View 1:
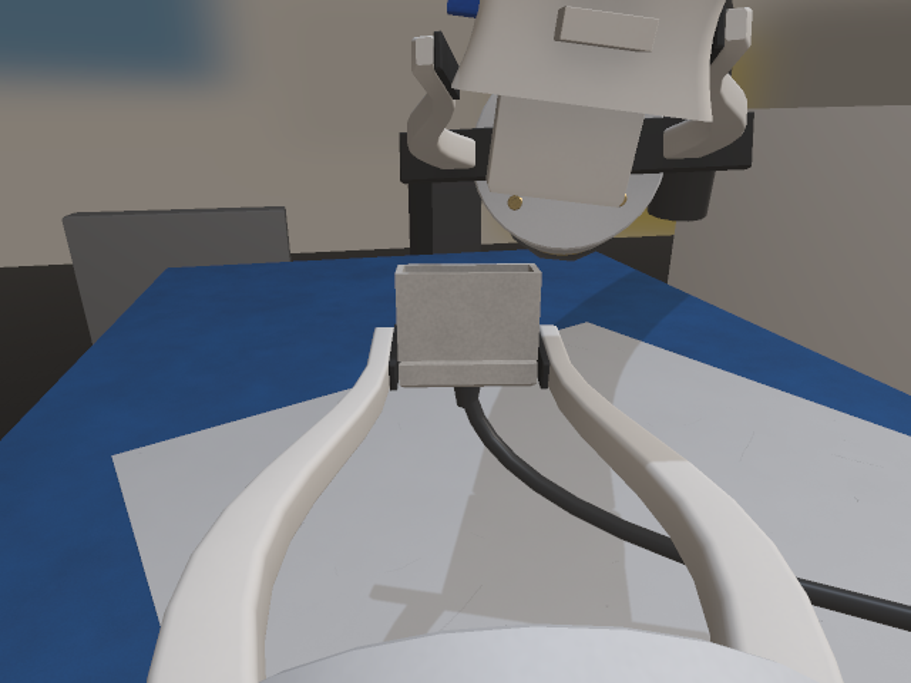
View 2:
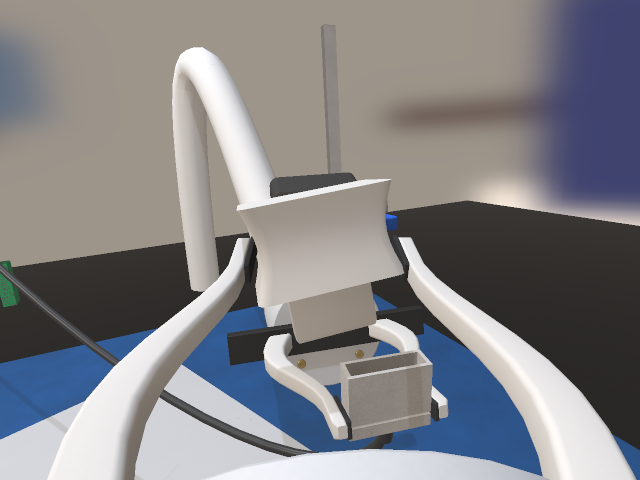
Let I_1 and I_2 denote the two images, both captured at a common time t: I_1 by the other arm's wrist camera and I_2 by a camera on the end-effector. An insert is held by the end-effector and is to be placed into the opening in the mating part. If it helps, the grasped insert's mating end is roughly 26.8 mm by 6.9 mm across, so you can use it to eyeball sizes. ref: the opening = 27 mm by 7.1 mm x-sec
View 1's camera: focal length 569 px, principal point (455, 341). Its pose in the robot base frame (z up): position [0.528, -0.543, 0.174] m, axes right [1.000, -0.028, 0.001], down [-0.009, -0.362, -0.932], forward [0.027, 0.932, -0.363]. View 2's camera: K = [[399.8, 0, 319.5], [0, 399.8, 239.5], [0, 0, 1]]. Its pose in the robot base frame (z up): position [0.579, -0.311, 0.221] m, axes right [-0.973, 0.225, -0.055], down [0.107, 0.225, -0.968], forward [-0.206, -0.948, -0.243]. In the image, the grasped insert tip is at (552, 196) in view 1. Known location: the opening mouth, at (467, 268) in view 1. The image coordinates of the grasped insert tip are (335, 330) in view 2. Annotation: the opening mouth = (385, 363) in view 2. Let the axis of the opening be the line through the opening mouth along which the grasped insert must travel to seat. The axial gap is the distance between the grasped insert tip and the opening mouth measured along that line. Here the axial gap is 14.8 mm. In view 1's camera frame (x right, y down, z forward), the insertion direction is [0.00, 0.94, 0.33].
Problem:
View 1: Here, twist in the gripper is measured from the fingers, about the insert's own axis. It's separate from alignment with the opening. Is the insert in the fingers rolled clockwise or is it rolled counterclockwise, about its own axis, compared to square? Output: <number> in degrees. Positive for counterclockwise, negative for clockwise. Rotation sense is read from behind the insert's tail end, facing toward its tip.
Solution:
10

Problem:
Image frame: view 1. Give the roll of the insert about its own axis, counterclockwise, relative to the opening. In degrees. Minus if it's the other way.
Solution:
-1

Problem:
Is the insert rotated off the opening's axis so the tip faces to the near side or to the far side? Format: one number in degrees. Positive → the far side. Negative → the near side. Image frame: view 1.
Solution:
6

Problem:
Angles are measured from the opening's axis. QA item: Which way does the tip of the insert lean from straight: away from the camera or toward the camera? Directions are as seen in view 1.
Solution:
The tip leans 6° away from the camera.

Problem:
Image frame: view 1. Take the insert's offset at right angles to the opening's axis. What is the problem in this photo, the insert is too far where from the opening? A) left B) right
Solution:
B

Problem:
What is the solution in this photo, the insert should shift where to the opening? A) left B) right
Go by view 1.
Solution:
A
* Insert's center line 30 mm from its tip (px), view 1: (584, 26)
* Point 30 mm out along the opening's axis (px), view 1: (468, 115)
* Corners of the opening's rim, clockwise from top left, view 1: (404, 265), (529, 264), (534, 271), (401, 272)
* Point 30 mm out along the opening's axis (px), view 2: (386, 281)
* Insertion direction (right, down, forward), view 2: [0.04, 0.96, 0.28]
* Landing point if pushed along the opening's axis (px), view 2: (337, 369)
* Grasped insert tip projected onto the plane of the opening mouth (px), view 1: (548, 269)

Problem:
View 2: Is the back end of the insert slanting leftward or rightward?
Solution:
It slants leftward.
